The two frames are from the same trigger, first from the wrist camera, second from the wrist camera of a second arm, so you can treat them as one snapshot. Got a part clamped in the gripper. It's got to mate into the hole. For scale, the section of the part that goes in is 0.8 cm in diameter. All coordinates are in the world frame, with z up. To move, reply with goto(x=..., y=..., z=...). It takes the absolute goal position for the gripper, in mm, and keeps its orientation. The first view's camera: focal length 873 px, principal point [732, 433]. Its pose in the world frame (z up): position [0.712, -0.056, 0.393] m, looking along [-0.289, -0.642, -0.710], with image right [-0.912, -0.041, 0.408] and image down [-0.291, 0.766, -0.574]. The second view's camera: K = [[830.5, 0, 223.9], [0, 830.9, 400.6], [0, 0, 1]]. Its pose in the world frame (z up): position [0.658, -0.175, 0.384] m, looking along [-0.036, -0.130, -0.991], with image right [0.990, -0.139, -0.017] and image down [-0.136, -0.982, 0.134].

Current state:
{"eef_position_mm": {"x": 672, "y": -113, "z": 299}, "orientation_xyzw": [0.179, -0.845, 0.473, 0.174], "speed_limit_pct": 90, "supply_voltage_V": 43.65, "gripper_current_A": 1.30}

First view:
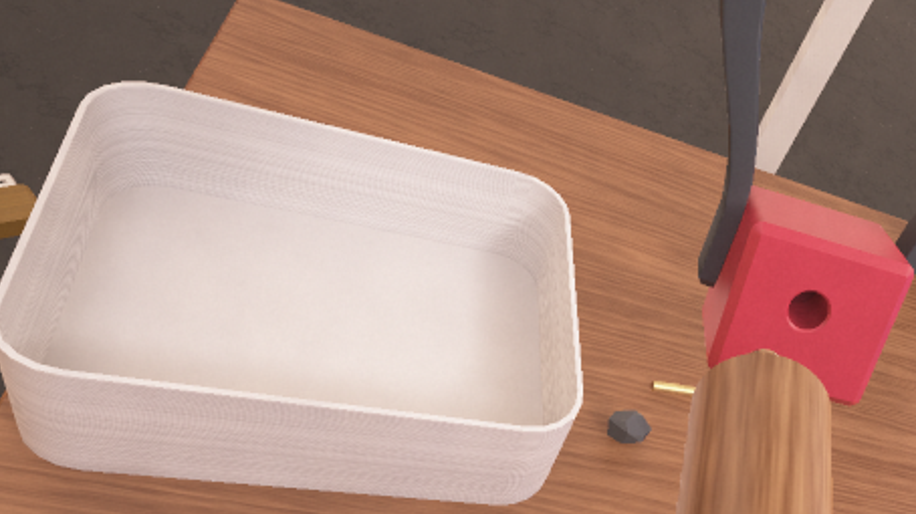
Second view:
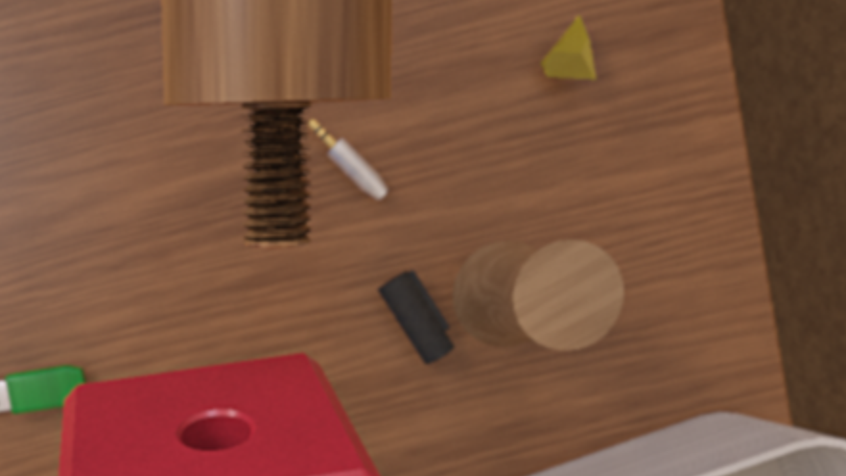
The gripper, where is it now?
{"x": 672, "y": -113, "z": 299}
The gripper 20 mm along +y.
goto(x=672, y=-93, z=299)
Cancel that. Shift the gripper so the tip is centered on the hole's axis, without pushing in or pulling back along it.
goto(x=663, y=-115, z=306)
